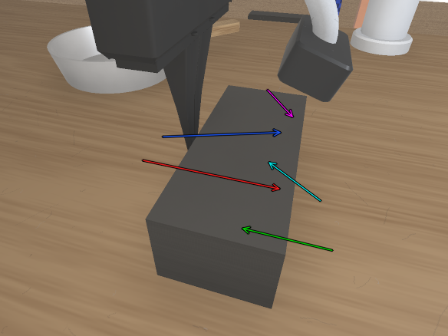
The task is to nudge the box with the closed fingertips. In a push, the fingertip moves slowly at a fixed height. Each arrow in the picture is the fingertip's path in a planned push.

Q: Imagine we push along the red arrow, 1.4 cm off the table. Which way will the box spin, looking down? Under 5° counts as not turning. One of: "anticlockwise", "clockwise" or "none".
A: none

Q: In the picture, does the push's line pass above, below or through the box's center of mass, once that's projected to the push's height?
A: Through it

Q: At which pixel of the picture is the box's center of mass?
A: [244, 170]

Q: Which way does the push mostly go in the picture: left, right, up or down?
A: right

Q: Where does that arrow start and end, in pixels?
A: From [143, 160] to [278, 188]
